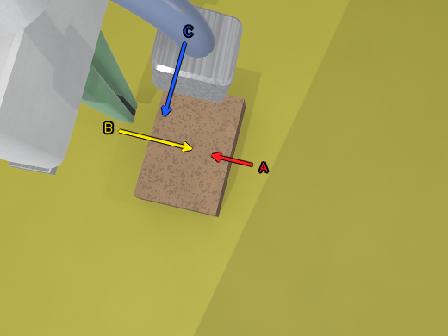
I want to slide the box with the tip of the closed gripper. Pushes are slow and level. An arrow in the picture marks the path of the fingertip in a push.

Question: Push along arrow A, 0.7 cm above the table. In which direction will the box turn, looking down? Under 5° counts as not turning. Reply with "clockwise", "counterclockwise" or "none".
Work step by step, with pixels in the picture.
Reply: The push goes from [252, 164] to [213, 155].
In the picture, it goes mostly left.
The center of mass is at [192, 149].
The push's line passes through the center of mass.
Pushing left, through the center of mass, slides it with almost no turn.
Answer: none
